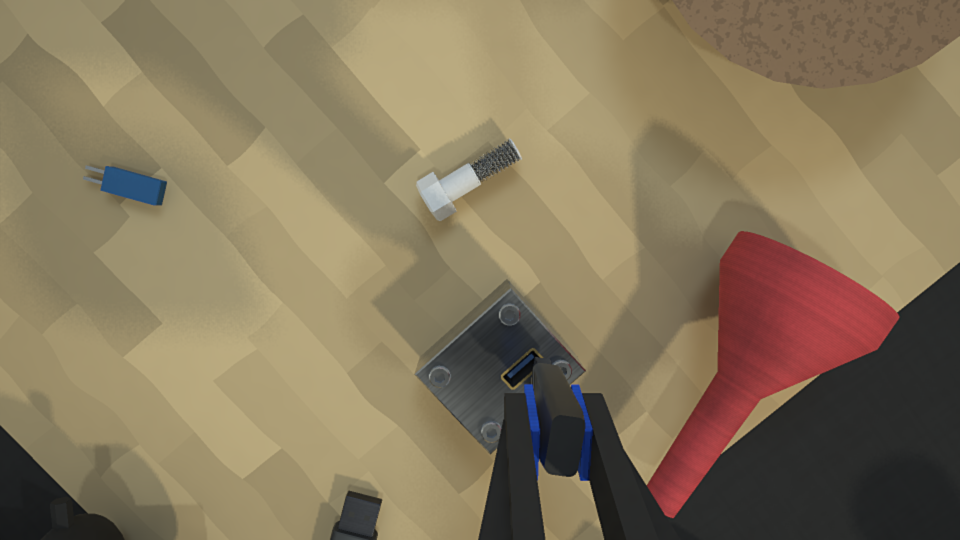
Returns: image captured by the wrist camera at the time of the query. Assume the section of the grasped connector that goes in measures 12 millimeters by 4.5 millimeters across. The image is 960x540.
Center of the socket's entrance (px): (522, 368)
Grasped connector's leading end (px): (539, 377)
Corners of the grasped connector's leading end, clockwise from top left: (534, 356), (549, 358), (543, 397), (528, 395)
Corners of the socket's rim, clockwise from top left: (502, 376), (532, 349), (543, 361), (512, 388)
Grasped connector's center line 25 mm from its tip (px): (549, 405)
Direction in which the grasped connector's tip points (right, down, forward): [-0.01, -0.13, 0.99]
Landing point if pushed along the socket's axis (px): (538, 374)
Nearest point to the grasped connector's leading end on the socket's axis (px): (523, 372)

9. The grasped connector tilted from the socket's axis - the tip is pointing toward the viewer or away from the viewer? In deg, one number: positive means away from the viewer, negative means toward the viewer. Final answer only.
-1

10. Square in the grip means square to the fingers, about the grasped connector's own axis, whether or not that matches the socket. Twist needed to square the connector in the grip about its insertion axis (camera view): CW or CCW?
CCW

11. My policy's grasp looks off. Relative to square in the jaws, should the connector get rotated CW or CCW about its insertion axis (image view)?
CCW

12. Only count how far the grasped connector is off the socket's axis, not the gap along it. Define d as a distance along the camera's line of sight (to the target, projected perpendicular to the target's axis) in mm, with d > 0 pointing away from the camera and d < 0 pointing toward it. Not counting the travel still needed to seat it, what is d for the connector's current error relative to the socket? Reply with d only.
2.9

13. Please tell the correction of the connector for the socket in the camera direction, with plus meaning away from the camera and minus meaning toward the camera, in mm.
-2.9 mm

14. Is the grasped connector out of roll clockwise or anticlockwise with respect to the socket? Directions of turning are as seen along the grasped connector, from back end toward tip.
Anticlockwise
